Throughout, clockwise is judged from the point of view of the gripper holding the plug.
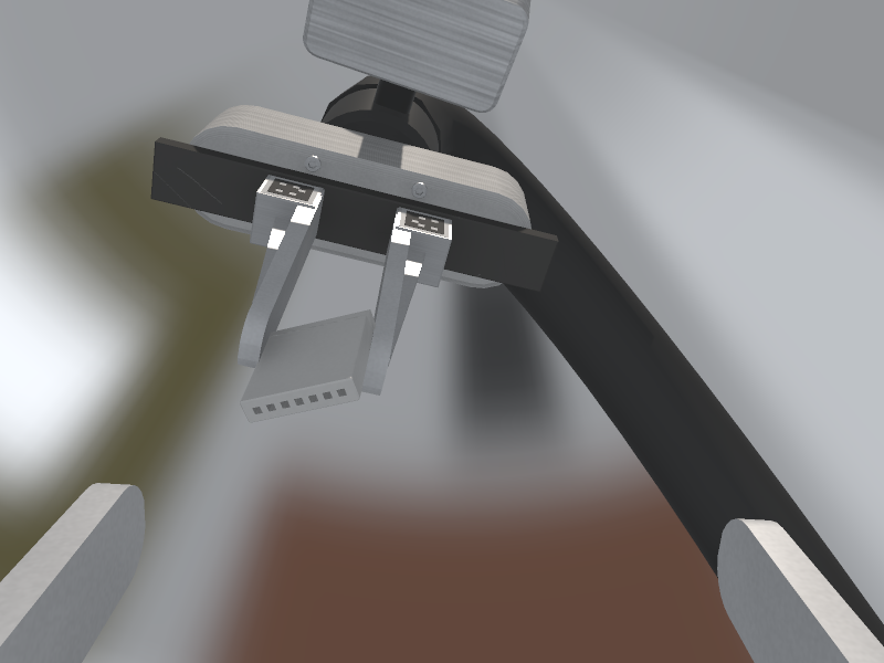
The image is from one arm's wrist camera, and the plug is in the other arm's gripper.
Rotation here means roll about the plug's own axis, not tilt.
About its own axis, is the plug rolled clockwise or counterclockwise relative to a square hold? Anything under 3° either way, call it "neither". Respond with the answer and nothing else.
Clockwise

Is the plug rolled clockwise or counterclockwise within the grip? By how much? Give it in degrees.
29.6° clockwise
